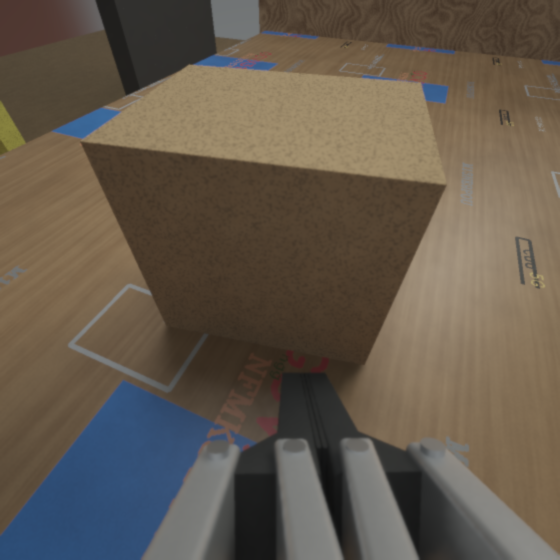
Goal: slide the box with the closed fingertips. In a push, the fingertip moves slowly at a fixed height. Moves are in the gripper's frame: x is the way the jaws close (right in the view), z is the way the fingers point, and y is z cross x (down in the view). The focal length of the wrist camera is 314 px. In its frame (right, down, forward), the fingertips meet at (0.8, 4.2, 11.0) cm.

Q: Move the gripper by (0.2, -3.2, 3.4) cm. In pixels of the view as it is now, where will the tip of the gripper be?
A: (302, 295)

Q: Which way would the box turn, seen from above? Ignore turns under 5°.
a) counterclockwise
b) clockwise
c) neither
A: a

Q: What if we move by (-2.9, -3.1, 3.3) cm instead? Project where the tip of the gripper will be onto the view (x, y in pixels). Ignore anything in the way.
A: (231, 298)

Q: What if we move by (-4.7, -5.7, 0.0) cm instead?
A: (163, 234)
